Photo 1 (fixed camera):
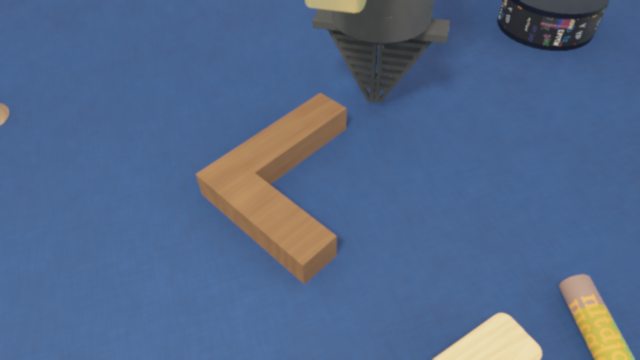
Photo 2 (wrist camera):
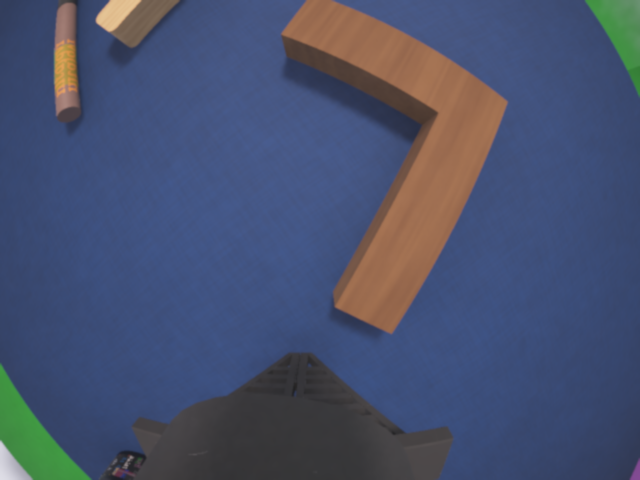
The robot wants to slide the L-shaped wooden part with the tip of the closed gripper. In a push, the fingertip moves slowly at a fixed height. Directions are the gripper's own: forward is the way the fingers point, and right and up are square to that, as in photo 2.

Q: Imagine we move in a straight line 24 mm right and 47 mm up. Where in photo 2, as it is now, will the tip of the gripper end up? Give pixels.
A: (352, 255)

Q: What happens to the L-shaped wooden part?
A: It slides along with almost no turn.
